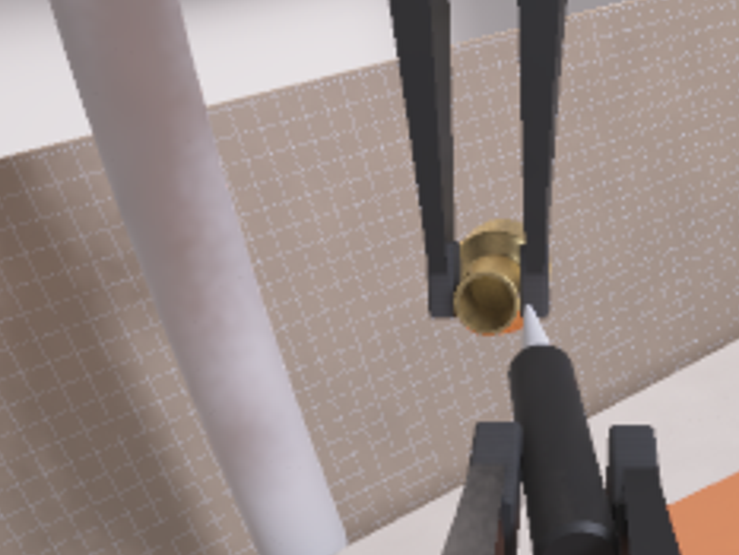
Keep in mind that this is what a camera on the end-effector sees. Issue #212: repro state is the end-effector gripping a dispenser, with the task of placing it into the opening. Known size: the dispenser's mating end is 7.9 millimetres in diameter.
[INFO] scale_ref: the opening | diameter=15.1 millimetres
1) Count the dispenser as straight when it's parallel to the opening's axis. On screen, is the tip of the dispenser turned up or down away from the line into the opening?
up
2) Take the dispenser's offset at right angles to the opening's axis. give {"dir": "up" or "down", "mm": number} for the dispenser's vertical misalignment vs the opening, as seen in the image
{"dir": "up", "mm": 10}
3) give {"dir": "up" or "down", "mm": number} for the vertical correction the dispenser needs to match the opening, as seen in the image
{"dir": "down", "mm": 10}
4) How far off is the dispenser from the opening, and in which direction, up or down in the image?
10 mm up
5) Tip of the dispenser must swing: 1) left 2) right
2
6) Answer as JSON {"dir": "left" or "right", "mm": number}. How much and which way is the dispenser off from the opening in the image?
{"dir": "right", "mm": 15}
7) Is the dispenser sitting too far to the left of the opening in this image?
No
